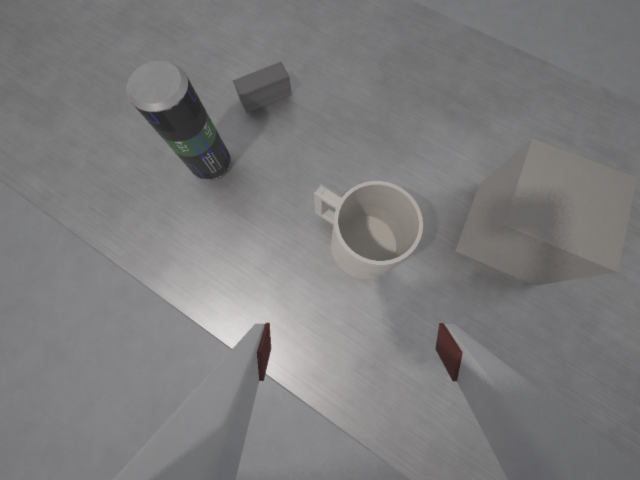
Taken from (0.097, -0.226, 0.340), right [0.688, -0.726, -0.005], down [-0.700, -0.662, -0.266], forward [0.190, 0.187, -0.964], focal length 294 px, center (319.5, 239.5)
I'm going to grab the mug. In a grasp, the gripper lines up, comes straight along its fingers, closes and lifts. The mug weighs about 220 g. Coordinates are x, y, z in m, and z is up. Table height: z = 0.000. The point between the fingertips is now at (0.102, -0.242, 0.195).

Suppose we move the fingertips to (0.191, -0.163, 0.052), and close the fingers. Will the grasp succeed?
Yes

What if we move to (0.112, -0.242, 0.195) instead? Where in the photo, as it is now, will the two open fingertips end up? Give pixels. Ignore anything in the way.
(285, 319) and (449, 320)

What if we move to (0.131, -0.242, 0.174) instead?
(313, 295) and (453, 295)
